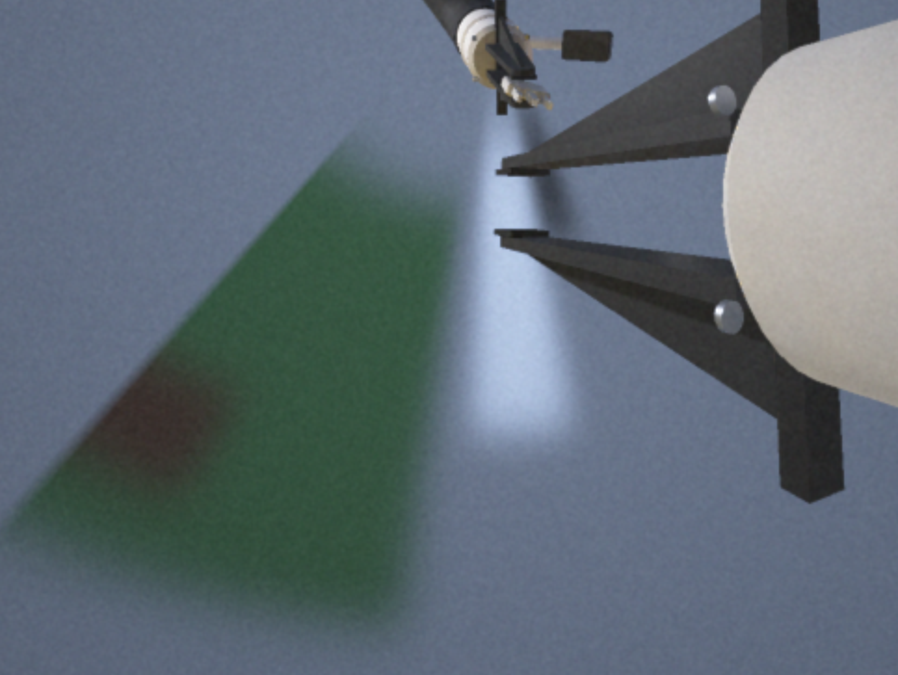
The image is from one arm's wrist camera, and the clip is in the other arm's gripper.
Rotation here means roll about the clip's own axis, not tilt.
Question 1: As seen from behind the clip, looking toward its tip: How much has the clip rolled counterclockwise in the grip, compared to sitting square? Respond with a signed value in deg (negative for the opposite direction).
17
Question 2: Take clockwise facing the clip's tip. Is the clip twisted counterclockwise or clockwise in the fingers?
Clockwise
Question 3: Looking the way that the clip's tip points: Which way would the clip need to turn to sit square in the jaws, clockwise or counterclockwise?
Clockwise
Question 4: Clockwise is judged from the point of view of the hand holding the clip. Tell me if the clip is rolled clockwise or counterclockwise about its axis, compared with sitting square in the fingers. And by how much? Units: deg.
Counterclockwise, 17°
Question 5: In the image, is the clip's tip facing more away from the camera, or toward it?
Toward
